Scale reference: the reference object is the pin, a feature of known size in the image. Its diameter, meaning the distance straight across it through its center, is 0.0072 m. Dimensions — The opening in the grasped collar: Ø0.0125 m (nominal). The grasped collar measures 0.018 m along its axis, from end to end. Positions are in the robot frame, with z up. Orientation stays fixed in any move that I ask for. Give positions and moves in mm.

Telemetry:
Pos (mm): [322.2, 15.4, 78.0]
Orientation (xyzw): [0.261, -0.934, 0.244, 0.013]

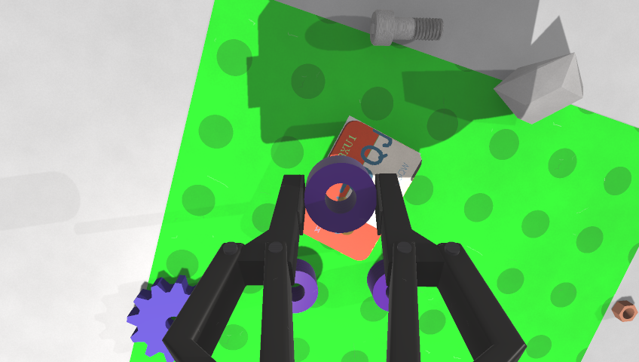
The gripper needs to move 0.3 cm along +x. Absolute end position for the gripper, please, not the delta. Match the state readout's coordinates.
[325.2, 15.4, 78.0]
